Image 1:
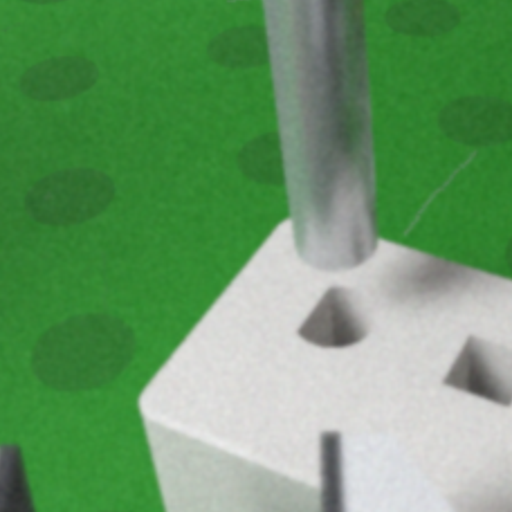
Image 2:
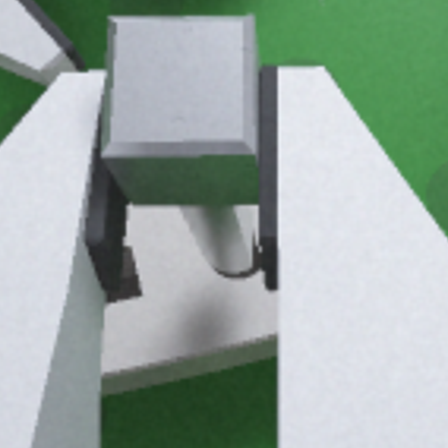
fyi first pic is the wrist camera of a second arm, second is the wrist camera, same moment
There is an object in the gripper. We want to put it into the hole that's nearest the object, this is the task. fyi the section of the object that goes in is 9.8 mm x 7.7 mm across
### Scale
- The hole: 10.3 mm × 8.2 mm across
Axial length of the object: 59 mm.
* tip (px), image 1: (336, 241)
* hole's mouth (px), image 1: (335, 316)
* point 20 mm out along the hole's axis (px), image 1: (325, 190)
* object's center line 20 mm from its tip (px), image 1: (323, 101)
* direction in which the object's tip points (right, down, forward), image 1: [0.06, 0.75, 0.66]
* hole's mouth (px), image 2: (237, 246)
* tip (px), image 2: (232, 239)
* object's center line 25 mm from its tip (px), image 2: (214, 189)
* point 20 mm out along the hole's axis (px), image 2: (224, 214)
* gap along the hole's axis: 11.1 mm
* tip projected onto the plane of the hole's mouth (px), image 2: (239, 255)
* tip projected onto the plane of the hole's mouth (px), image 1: (341, 308)
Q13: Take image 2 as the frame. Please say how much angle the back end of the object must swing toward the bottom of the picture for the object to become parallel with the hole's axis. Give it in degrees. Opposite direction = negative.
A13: 1.0
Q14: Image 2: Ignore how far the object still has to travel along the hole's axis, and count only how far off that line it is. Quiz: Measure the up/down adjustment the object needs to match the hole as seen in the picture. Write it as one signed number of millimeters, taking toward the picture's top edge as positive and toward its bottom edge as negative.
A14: +1.4 mm
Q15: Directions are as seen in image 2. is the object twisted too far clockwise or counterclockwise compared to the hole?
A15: clockwise
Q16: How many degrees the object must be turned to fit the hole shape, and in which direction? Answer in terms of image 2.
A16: 13.5° counterclockwise
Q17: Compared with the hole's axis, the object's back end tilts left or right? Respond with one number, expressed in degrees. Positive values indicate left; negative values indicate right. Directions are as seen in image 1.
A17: 1.0
